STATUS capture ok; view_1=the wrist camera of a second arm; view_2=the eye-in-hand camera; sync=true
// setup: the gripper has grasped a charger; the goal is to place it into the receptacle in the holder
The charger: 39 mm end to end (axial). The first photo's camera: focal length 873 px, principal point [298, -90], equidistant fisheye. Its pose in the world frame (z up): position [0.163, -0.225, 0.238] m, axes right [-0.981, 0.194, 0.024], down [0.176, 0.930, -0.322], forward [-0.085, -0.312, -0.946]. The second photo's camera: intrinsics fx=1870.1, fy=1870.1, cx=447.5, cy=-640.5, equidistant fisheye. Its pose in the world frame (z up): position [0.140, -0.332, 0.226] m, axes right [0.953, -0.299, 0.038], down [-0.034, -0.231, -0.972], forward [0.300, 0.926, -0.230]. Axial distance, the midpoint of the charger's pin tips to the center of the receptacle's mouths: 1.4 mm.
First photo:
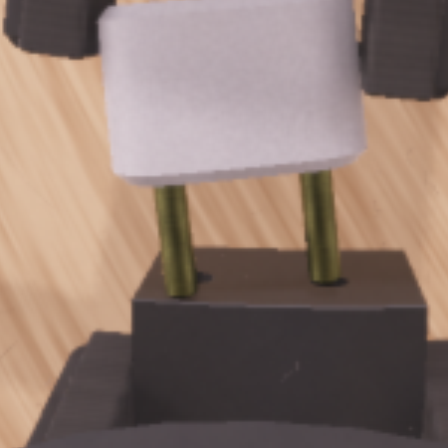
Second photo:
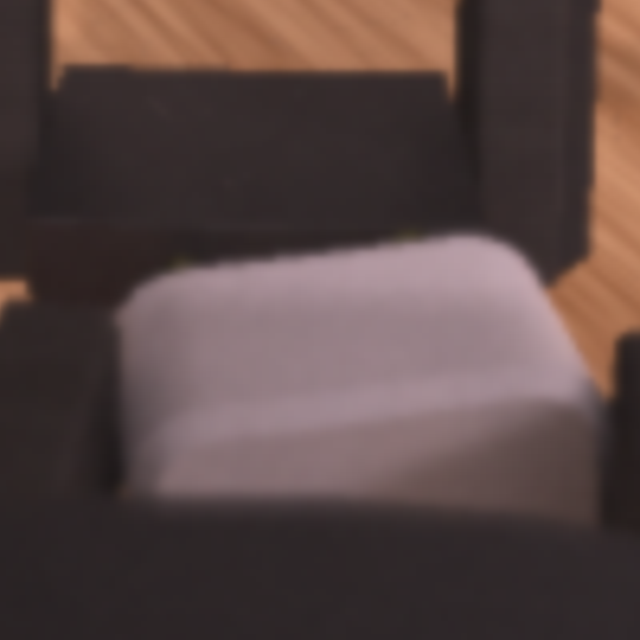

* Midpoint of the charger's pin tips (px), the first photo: [254, 287]
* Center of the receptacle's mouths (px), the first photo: [261, 280]
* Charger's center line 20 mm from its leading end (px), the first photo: [238, 142]
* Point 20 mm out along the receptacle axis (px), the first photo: [263, 143]
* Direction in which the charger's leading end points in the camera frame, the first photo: [0.10, 0.99, -0.10]
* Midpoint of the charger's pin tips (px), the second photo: [296, 265]
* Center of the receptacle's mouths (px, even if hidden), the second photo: [288, 333]
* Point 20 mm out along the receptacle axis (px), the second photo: [295, 460]
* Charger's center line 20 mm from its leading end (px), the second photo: [335, 386]
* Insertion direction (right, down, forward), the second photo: [-0.10, -0.01, 0.99]
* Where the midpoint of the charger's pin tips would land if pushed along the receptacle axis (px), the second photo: [296, 257]
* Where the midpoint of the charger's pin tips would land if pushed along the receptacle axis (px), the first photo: [254, 297]
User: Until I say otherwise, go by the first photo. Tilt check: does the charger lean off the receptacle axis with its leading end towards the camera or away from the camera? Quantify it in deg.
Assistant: 0.0 degrees
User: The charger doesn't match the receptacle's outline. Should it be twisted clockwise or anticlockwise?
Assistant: clockwise
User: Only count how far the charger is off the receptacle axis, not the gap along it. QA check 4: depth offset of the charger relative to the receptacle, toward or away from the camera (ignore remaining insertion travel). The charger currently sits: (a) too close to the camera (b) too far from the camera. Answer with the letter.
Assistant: a
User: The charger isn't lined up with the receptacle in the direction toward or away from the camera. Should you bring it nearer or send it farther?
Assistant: Farther
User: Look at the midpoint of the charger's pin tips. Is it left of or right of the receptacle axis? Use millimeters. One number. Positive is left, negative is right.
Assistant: 0.9
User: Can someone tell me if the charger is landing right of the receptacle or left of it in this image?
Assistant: It's landing left of it.
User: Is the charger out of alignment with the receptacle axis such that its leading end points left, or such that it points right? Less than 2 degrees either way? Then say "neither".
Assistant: Right
